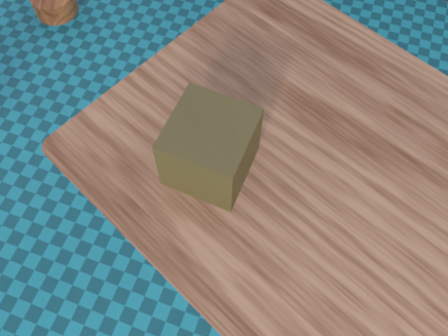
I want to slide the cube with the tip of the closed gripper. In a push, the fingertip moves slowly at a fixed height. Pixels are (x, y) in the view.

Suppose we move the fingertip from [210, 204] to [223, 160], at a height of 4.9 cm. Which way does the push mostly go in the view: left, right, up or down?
up

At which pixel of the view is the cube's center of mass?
[210, 147]

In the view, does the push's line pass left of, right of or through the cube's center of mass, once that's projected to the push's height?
Right of it

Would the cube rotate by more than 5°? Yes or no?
Yes
